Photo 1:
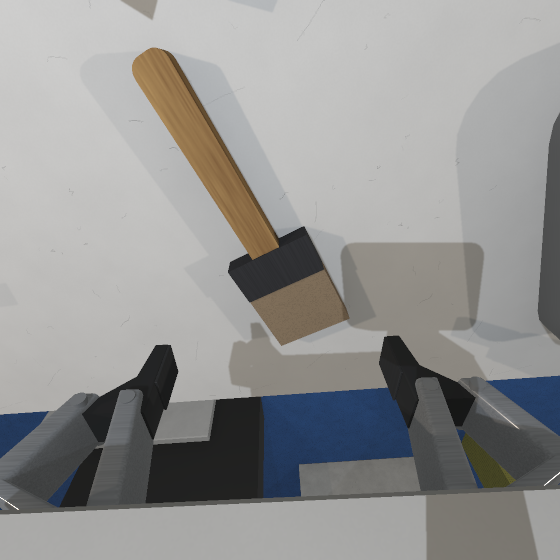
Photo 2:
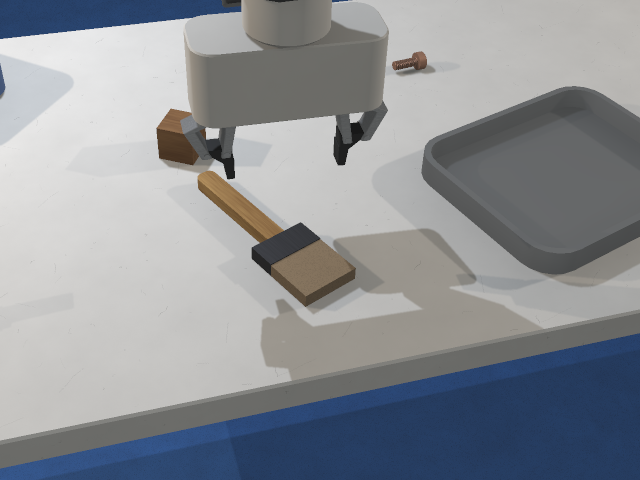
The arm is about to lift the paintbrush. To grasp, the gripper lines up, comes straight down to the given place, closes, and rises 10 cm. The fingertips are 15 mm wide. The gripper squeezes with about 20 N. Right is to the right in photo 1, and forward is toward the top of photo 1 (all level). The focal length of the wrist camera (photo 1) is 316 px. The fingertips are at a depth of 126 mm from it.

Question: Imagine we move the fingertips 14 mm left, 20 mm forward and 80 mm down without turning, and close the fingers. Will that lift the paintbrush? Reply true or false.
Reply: true
